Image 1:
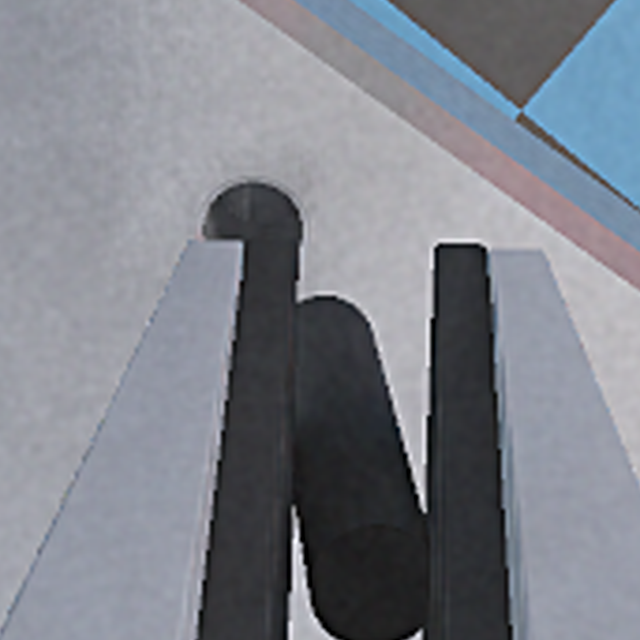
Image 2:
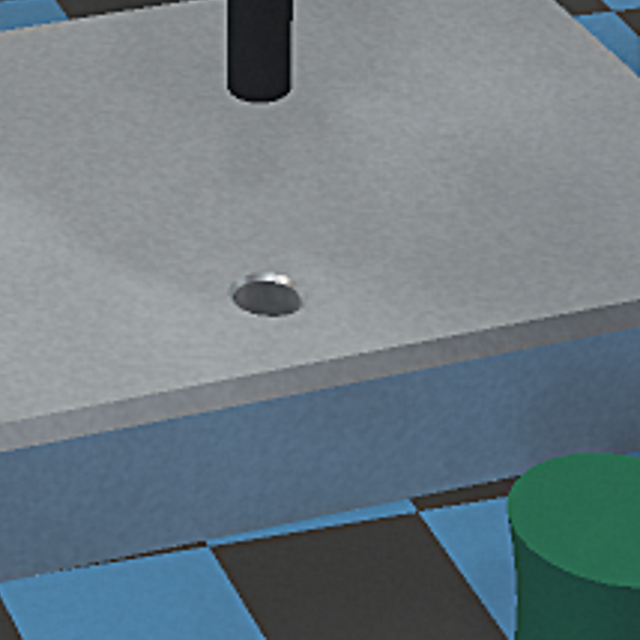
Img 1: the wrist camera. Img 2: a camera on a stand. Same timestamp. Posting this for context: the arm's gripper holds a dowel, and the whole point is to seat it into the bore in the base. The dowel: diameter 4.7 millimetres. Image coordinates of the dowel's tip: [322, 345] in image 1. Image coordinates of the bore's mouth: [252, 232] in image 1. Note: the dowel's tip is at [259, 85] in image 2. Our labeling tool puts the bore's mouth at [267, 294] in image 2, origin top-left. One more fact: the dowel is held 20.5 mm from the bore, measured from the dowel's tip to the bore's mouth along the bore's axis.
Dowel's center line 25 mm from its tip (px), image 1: [367, 550]
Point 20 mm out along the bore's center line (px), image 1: [232, 340]
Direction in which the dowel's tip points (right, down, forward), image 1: [-0.14, -0.19, 0.97]
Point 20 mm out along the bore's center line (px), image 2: [285, 69]
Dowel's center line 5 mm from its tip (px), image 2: [259, 28]
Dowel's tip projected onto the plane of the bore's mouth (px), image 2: [241, 318]
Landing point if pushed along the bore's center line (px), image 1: [331, 234]

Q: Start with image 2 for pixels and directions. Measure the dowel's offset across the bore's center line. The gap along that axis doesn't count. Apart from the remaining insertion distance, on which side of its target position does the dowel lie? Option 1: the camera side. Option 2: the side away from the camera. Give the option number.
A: 1

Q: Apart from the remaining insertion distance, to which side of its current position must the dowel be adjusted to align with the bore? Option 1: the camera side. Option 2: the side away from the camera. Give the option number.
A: 2

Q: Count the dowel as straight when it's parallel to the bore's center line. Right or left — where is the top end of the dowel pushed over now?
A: It is pushed over to the left.

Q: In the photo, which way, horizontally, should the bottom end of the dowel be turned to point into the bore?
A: Left
